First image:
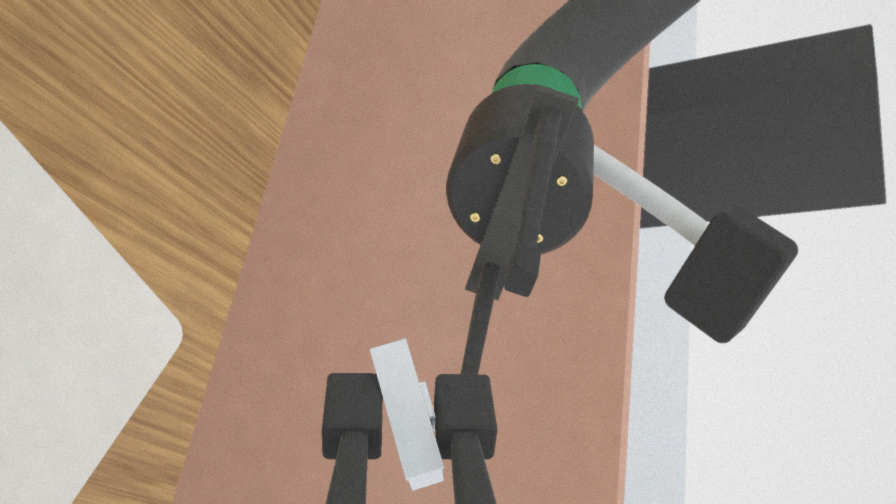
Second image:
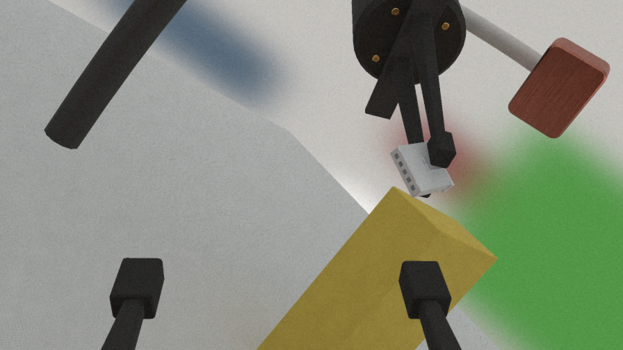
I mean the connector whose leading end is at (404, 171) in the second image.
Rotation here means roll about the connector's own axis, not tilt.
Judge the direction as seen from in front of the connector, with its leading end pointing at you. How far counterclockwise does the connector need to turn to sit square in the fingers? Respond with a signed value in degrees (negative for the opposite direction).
+16
